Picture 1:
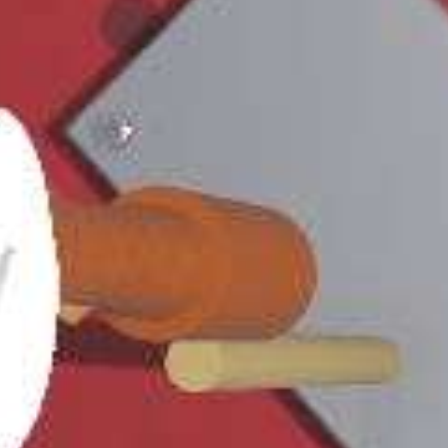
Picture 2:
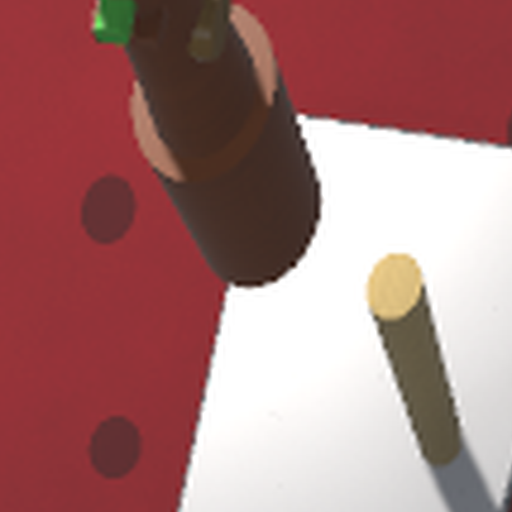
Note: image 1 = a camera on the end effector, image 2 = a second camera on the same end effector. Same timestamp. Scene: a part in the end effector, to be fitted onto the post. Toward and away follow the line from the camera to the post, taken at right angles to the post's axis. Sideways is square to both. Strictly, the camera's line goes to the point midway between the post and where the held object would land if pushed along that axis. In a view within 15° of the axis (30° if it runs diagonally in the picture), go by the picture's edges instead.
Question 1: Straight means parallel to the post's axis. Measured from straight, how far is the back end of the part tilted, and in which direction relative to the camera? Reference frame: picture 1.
2.3°, toward the camera
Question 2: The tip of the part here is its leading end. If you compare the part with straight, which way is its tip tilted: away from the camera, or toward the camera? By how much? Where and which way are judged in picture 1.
Away from the camera, 2.3 degrees
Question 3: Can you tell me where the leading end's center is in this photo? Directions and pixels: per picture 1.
[251, 273]
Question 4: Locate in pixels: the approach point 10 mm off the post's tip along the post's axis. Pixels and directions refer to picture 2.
[382, 249]
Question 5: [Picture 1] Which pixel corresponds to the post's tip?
[194, 361]
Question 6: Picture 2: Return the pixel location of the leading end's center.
[259, 214]
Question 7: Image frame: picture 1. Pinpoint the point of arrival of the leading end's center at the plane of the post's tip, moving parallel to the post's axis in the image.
[291, 278]
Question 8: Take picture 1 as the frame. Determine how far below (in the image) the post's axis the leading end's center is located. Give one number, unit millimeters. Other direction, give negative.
-9.0
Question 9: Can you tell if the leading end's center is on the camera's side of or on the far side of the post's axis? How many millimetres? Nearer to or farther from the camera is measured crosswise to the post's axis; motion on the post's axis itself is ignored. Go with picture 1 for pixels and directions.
10.2 mm to the camera's side
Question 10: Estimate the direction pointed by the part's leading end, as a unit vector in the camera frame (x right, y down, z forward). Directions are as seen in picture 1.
[0.13, -0.03, 0.99]
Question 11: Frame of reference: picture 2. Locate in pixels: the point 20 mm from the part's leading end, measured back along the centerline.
[212, 115]
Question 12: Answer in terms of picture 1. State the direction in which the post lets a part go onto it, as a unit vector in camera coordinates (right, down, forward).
[0.17, -0.03, 0.99]
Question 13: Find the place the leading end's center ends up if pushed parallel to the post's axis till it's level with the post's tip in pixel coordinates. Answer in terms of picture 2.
[278, 256]
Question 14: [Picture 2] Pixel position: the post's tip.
[394, 286]
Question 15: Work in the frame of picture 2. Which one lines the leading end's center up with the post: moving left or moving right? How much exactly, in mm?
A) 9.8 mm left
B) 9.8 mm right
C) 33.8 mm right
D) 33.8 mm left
B
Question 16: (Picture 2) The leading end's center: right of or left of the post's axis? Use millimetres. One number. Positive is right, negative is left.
-9.8
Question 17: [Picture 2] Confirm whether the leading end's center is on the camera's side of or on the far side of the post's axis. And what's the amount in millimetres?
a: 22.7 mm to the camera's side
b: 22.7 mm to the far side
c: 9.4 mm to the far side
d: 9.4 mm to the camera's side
c
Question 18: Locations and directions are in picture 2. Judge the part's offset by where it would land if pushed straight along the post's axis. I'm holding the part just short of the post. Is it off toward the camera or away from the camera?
It's off away from the camera.
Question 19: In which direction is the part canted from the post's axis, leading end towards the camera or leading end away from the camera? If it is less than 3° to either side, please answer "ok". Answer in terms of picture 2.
ok
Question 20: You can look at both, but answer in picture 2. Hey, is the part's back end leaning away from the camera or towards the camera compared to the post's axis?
Away
